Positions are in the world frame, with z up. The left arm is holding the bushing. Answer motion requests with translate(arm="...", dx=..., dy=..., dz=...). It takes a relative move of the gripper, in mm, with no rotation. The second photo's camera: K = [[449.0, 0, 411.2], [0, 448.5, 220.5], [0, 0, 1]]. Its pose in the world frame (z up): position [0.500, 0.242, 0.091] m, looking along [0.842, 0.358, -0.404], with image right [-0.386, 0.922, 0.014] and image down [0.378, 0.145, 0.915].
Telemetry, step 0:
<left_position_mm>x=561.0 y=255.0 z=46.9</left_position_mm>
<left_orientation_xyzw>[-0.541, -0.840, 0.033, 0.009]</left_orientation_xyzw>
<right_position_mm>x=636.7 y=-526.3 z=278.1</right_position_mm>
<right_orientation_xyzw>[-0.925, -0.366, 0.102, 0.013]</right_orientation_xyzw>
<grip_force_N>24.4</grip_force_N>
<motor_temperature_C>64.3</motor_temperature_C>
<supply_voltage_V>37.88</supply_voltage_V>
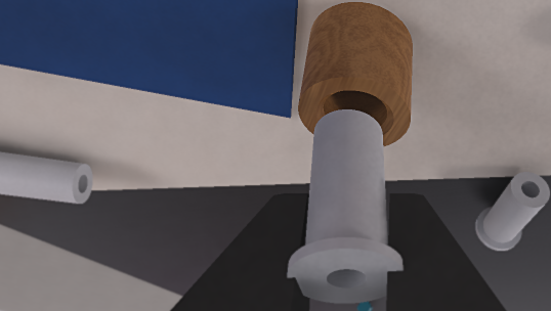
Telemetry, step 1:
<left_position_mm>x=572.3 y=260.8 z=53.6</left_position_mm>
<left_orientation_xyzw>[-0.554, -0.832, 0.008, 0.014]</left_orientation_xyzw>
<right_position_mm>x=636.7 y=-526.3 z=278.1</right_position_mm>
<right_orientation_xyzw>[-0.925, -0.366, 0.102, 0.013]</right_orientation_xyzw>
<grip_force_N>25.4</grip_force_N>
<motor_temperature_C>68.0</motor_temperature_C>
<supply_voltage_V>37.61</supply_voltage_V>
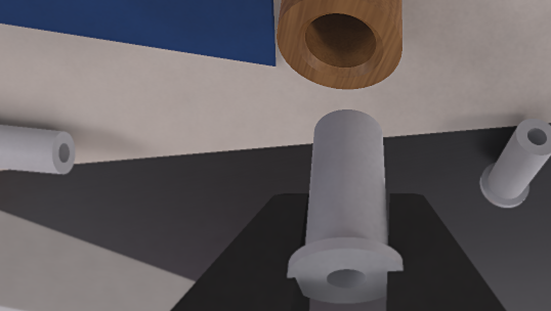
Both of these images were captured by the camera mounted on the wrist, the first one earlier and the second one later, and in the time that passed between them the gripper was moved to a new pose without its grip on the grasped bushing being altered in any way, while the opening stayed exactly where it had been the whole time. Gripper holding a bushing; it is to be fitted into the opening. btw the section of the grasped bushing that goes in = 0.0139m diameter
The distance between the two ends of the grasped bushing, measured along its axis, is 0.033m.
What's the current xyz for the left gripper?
x=572.3 y=260.8 z=53.6
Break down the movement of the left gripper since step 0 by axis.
x=11.3 y=5.8 z=6.7
